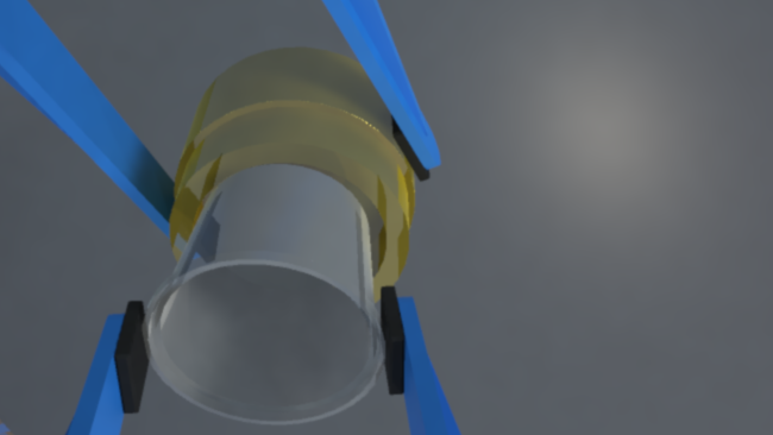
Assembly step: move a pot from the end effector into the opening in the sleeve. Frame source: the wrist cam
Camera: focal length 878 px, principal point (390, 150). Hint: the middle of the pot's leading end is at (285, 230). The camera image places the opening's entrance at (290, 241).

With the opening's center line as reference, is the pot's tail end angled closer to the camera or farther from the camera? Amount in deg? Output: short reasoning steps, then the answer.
Leading end at (285, 230)
20 mm back along its center line: (272, 306)
If it were straight, that would be at (275, 304)
The difference has a component of 2.6 px farther from the camera
At about 4.14 px/mm, that's 2.6 / 4.14 = 0.6 mm
Its tail end leans asin(0.6 / 20) = 2° that way, so its leading end points closer to the camera
Final answer: 2 deg farther
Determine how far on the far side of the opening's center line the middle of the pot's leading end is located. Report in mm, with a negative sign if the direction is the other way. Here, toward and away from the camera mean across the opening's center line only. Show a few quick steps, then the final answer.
Leading end at (285, 230), opening at (290, 241)
Gap along the axis ≈ 5.5 mm
Pushed straight in, it lands at (288, 213)
Its miss has a component of 28.2 px closer to the camera
Scale that way ≈ 3.85 px/mm
Offset = 28.2 / 3.85 = 7.3 mm
Final answer: -7.3
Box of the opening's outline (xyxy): [192, 162, 386, 311]
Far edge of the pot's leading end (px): (277, 289)
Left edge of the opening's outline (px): (192, 229)
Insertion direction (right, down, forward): [-0.01, -0.56, 0.83]
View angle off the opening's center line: 41 deg
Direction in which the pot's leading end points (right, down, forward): [0.02, -0.59, 0.81]
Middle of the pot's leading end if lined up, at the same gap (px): (287, 259)
